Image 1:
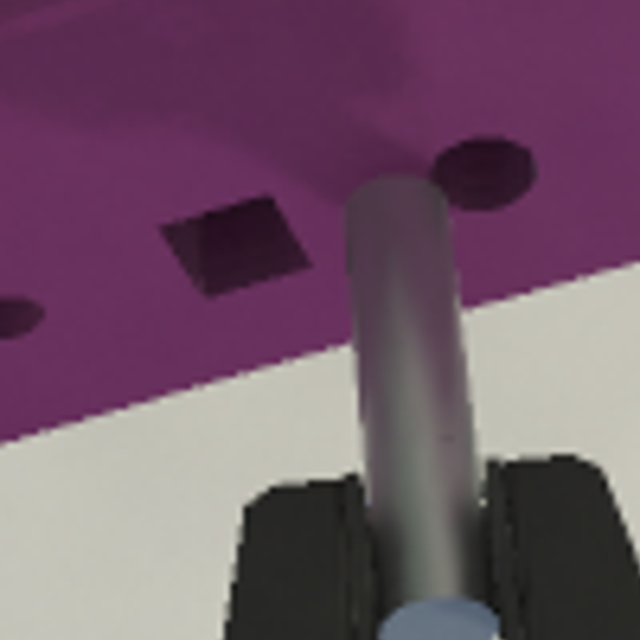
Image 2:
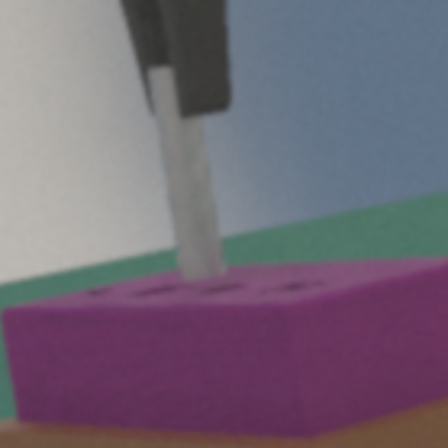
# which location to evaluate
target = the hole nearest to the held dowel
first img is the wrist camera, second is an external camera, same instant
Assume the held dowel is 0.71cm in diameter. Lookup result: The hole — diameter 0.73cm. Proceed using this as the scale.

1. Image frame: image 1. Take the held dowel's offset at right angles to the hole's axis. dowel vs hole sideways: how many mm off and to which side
6 mm, left
